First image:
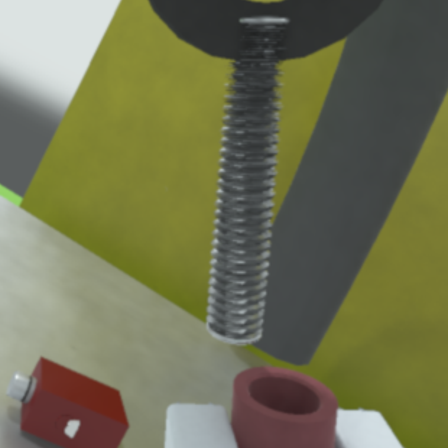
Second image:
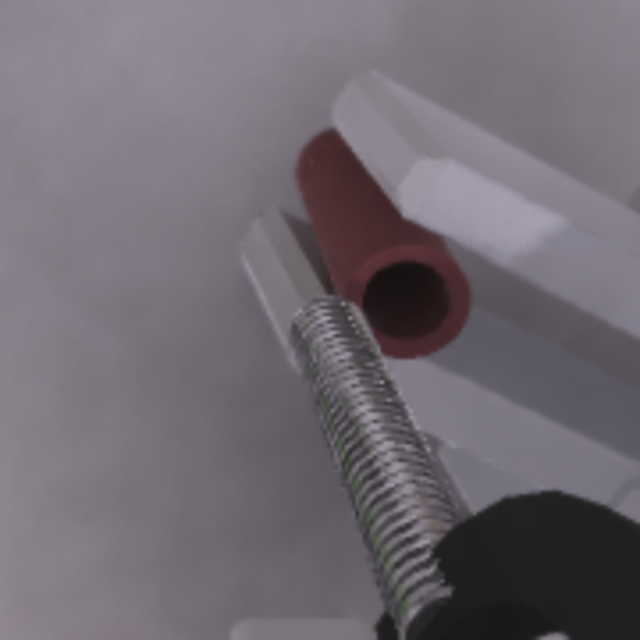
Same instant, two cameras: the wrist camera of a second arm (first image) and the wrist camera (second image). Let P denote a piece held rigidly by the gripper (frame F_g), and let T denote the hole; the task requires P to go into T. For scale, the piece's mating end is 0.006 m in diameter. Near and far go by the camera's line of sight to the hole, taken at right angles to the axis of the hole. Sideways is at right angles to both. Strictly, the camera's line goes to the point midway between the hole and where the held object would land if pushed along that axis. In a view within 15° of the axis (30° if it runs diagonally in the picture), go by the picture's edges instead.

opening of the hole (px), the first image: (283, 392)
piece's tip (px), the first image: (233, 331)
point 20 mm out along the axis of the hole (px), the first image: (298, 195)
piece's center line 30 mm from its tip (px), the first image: (256, 49)
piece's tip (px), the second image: (327, 329)
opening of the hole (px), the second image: (407, 302)
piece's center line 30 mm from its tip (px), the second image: (441, 599)
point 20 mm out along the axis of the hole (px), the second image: (474, 444)
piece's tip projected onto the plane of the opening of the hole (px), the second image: (320, 307)
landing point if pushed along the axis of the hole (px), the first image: (231, 362)

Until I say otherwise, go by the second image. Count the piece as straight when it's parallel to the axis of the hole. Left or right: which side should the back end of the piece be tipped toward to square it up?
Left

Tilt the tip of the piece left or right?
Right

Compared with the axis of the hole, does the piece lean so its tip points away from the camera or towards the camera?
towards
